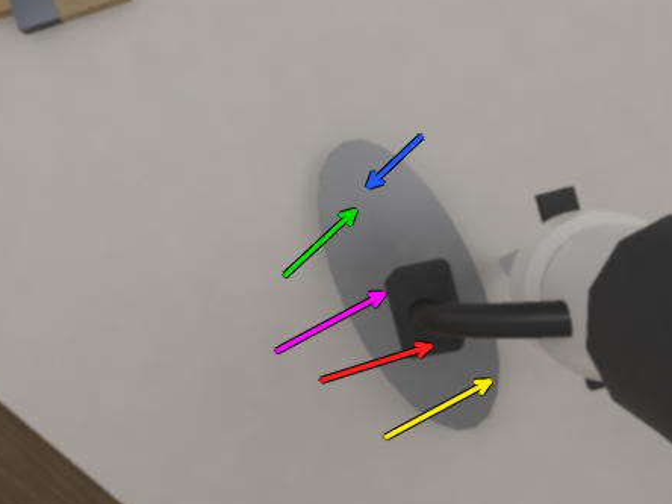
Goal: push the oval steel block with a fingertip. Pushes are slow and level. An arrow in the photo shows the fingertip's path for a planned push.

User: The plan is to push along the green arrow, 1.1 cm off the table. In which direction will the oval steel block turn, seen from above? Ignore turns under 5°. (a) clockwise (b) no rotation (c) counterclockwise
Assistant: a
